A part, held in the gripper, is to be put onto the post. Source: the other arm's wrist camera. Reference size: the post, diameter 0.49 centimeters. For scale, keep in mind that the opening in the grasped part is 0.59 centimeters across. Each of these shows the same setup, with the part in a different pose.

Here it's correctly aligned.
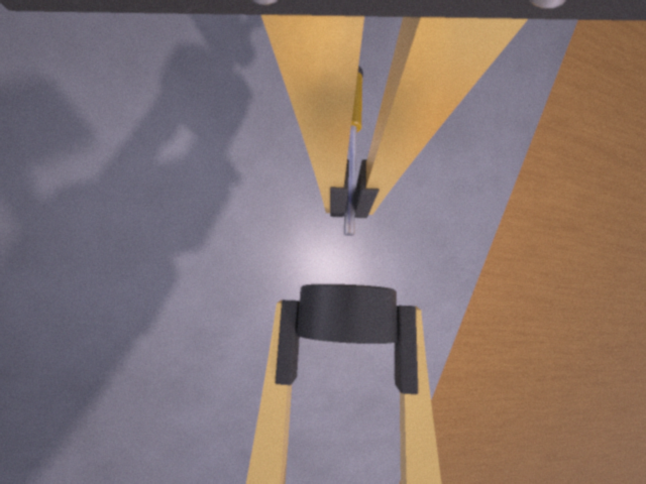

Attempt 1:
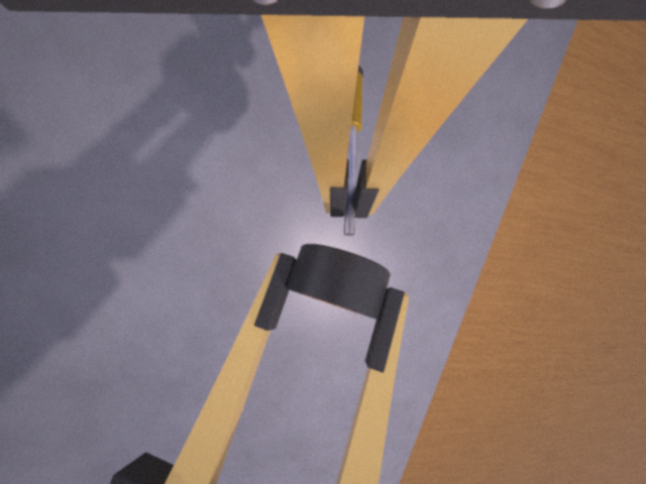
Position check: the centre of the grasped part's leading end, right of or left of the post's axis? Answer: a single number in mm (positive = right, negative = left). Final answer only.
-1.4
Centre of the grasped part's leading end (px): [345, 259]
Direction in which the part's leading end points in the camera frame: [0.31, -0.93, 0.21]

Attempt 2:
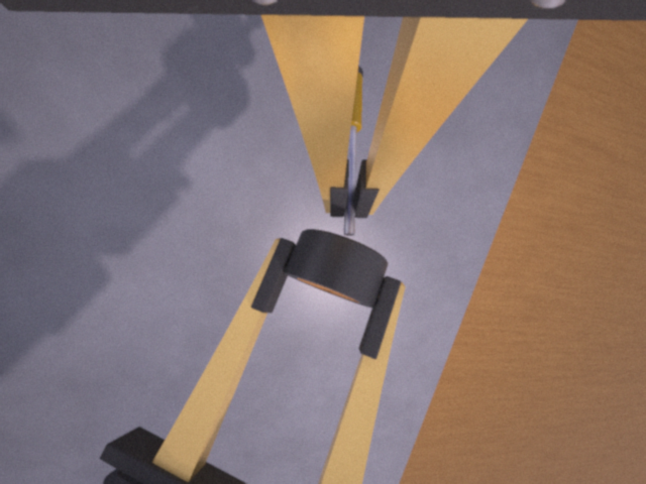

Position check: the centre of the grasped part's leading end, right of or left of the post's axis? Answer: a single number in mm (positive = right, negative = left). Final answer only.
-2.0
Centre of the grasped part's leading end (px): [344, 248]
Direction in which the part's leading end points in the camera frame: [0.36, -0.91, 0.21]

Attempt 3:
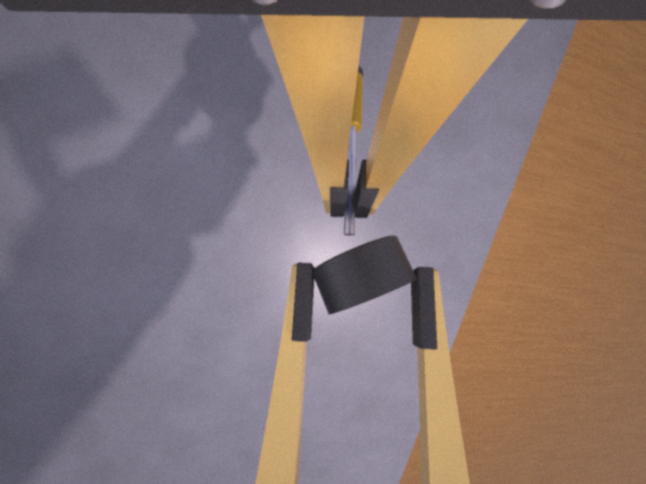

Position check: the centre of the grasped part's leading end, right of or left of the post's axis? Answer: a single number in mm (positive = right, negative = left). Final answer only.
2.2
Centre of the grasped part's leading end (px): [353, 254]
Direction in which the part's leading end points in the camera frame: [-0.37, -0.91, 0.19]

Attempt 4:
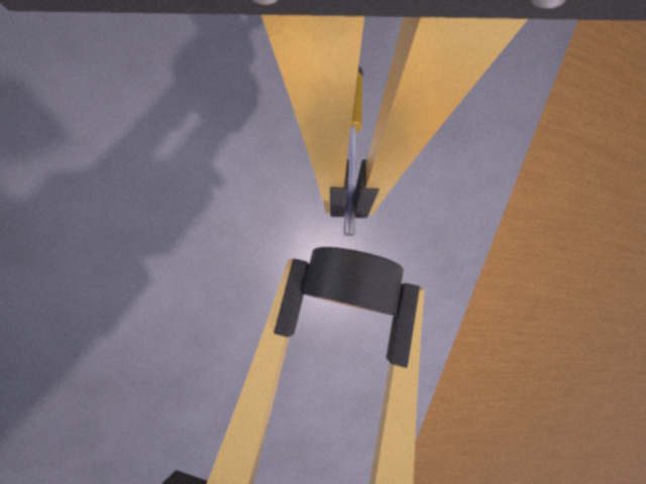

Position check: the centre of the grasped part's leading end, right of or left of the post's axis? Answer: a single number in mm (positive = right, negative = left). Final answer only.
3.8
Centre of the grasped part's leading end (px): [357, 259]
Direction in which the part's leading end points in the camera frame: [0.23, -0.95, 0.21]

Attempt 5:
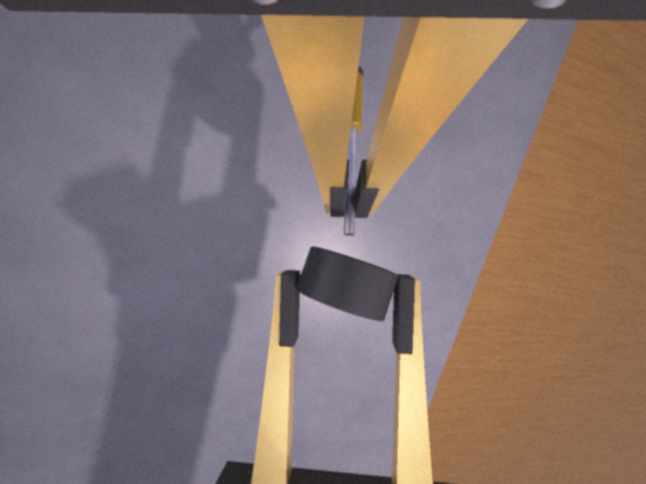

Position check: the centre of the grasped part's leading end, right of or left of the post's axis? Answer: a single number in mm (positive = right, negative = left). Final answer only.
2.3
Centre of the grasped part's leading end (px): [353, 260]
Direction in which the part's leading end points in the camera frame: [0.32, -0.94, 0.08]
